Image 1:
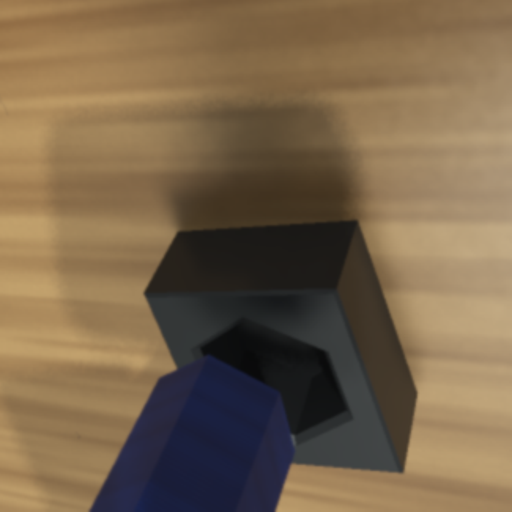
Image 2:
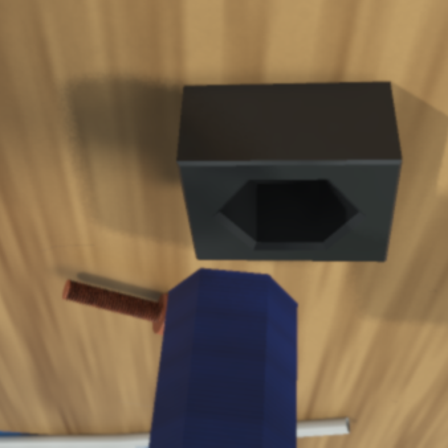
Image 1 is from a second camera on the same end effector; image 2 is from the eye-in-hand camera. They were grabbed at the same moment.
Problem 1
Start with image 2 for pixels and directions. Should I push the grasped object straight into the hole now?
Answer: Not yet. Tilt the grasped object's back end 2° right, pivoting on its tip. Twist it 6° counterclockwise, as seen from its back end. Shift the grasped object 7 mm right. Then guide it straight in.
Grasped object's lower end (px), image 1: (225, 413)
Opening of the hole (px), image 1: (269, 383)
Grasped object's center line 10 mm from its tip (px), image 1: (194, 487)
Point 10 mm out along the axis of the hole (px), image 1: (246, 449)
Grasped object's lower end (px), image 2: (232, 297)
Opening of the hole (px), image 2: (288, 217)
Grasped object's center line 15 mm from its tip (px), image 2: (223, 424)
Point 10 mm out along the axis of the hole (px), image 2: (290, 286)
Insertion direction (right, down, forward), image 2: [0.07, -0.72, 0.69]
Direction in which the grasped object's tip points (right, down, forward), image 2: [0.11, -0.73, 0.68]
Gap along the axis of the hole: 12 mm
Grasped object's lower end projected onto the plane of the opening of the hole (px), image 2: (235, 214)
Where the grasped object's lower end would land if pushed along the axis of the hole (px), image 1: (255, 337)
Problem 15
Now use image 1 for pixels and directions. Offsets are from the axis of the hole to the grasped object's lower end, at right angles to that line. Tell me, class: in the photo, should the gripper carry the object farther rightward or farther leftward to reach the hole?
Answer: It should carry it farther rightward.
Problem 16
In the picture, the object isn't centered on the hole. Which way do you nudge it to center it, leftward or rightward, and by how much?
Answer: Rightward, 3 mm
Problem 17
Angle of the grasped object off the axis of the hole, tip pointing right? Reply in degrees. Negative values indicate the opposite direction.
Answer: 1
